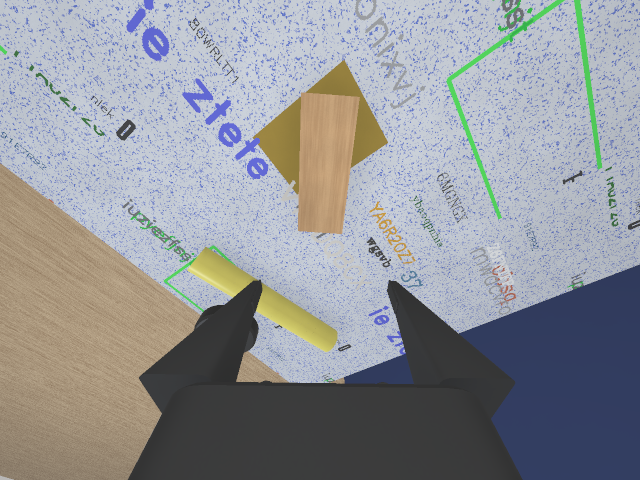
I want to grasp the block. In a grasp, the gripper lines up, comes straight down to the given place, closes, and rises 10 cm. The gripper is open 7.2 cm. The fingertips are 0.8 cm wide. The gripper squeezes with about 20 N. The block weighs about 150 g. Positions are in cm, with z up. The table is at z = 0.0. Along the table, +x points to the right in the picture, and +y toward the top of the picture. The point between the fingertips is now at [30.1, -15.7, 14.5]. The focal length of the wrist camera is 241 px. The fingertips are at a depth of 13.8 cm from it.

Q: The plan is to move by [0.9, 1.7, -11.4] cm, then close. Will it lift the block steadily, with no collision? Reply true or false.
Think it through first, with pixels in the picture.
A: Open fingertips: [295, 191] and [372, 191]
Their height above the table: 3.2 cm
Way in: clear.
The fingers overlap it by 2.0 cm from their tips.
Width at the pads: 4.2 cm
Once gripped, the pads press on it head-on.
Weight: about 150 g
Center of mass: [324, 165], 2.3 cm horizontally from the middle of where it's gripped
The pads can hold that.
Answer: true

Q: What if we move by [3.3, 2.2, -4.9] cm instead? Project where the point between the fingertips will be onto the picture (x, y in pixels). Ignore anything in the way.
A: [372, 214]

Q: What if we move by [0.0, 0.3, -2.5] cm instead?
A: [324, 256]

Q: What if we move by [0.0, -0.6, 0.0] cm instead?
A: [324, 293]

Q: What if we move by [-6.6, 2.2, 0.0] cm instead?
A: [200, 252]
